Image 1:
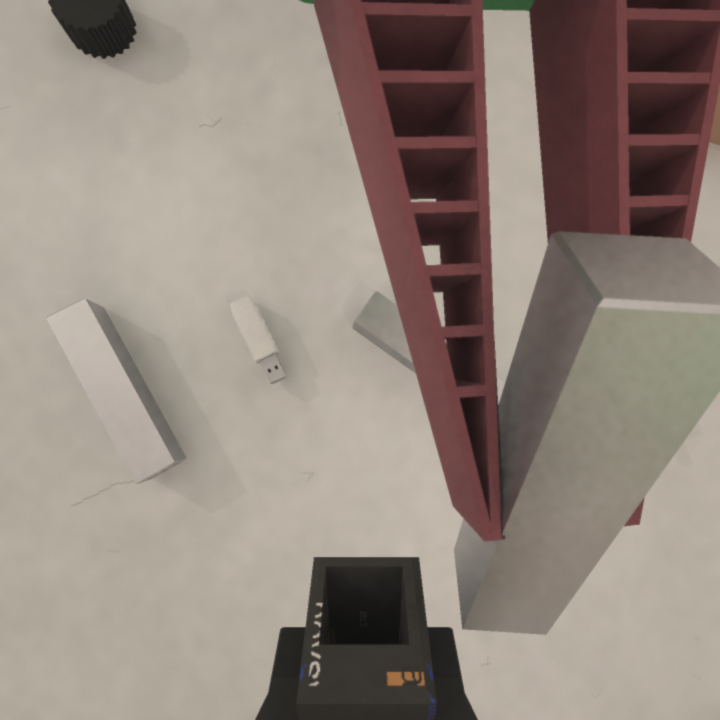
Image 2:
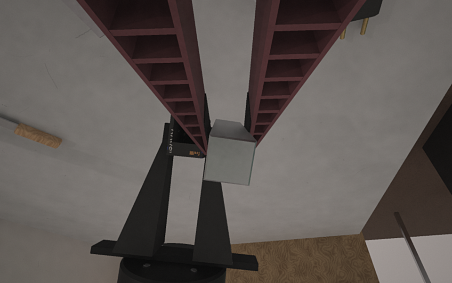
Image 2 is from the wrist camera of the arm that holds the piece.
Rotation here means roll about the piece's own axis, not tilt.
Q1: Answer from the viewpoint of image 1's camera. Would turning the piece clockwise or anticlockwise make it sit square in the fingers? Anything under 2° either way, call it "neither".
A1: anticlockwise

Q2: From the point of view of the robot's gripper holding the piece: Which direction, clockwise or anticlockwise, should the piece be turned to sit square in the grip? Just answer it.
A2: anticlockwise

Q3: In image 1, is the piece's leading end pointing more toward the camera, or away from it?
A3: away
